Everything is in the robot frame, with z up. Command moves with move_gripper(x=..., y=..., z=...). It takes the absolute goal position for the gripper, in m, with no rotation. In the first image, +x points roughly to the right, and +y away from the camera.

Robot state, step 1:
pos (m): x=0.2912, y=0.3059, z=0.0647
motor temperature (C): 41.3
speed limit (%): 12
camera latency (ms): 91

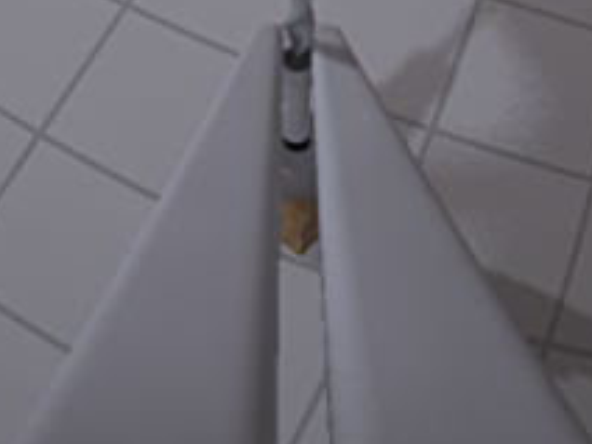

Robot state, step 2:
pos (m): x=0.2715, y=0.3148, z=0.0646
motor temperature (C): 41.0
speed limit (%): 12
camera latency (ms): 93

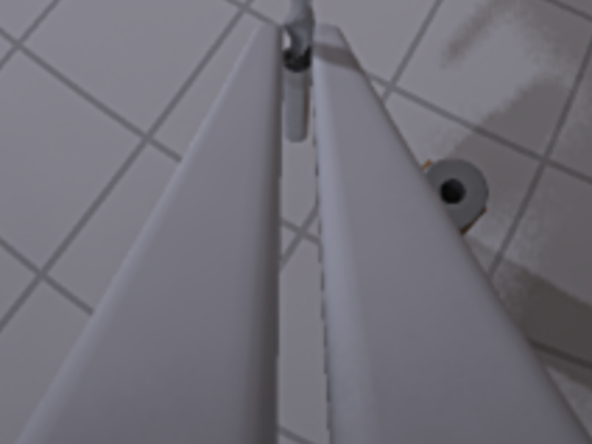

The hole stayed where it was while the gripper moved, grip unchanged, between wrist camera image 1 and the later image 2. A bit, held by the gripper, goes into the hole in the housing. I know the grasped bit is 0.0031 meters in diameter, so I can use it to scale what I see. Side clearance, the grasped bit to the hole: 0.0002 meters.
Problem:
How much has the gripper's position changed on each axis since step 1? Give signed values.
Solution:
x=-0.0197, y=0.0089, z=-0.0001
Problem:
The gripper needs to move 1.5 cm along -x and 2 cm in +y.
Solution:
move_gripper(x=0.2565, y=0.3348, z=0.0646)
